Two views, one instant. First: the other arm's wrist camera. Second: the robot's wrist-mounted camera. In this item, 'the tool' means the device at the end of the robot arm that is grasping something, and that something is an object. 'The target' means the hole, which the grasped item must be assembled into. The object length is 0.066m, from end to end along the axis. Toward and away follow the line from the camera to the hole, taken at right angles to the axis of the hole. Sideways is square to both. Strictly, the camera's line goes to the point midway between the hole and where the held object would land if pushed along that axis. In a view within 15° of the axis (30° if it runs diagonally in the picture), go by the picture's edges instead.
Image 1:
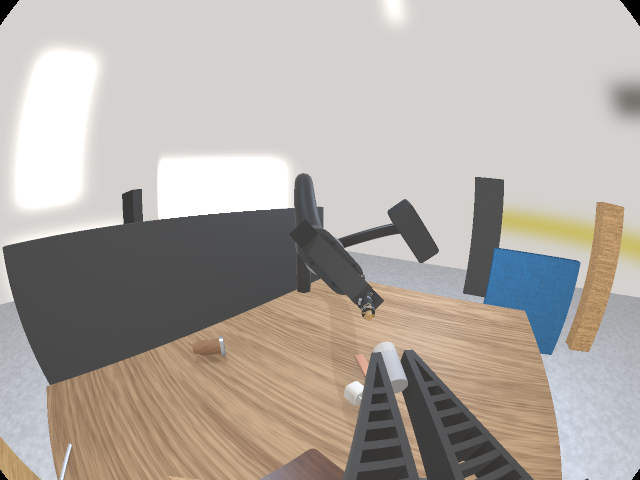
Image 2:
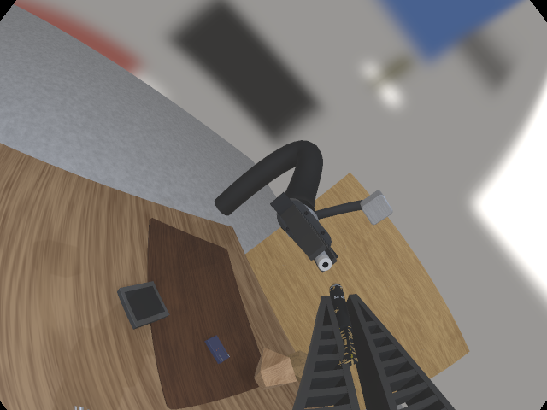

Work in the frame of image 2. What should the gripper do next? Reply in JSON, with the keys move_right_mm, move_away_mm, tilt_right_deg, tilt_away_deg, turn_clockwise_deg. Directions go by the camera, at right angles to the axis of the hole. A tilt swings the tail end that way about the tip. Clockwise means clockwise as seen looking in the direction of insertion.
{"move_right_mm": 1.4, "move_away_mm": -2.1, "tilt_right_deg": 8, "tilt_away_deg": 6, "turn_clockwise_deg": 0}
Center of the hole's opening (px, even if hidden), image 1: [383, 349]
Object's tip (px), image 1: [369, 317]
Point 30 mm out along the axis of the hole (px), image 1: [372, 313]
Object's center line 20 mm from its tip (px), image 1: [366, 302]
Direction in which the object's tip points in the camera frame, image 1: [-0.09, 0.23, -0.97]
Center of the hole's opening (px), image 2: [325, 264]
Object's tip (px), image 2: [335, 285]
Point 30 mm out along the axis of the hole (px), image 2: [336, 283]
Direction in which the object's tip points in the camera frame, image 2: [0.18, -0.14, 0.97]
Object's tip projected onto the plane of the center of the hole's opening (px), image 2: [325, 267]
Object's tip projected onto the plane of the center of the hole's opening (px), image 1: [379, 351]
